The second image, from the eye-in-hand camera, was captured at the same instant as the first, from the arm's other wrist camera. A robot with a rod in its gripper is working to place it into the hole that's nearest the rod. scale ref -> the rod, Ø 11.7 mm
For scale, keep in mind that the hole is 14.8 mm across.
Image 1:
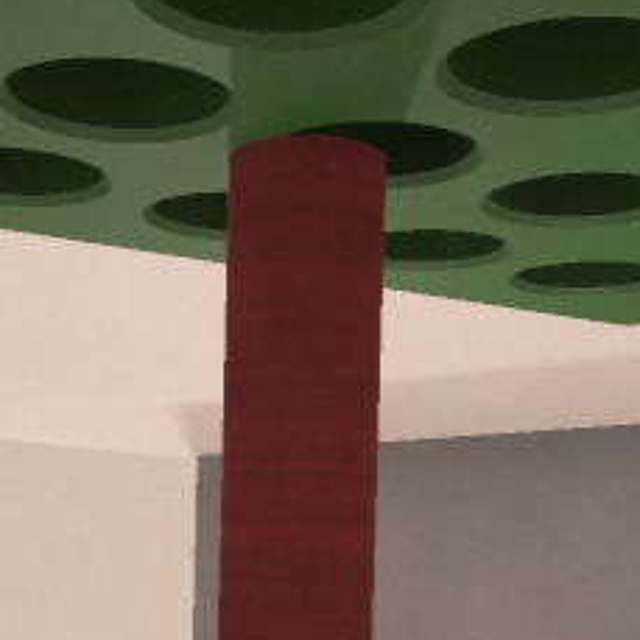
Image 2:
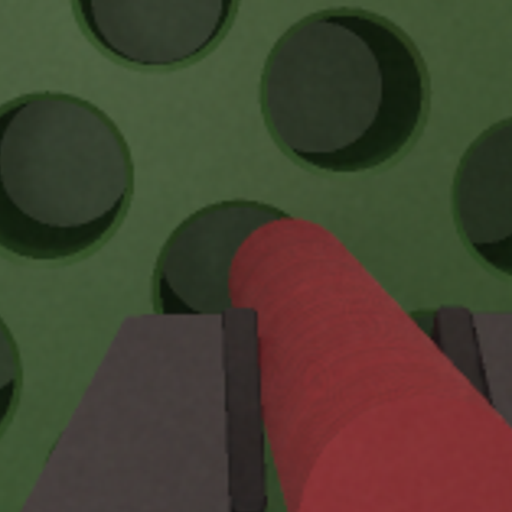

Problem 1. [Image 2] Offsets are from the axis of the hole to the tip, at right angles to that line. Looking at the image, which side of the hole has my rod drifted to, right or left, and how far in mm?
Right, 4.8 mm
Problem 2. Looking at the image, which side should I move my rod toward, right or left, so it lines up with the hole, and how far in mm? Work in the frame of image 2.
Left, 4.8 mm
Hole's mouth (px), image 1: [373, 158]
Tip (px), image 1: [307, 160]
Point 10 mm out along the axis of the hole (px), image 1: [369, 294]
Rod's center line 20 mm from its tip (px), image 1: [300, 430]
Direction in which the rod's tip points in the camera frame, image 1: [0.02, -1.00, -0.05]
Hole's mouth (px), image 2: [239, 289]
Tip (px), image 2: [291, 282]
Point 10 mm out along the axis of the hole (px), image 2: [244, 306]
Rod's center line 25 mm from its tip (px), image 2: [317, 328]
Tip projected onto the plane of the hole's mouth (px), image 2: [291, 282]
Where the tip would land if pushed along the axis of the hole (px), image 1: [307, 158]
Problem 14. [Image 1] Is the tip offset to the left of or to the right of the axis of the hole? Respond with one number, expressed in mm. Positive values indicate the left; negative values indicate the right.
4.9
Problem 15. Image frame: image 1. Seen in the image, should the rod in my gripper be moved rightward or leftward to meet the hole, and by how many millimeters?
Rightward, 4.9 mm
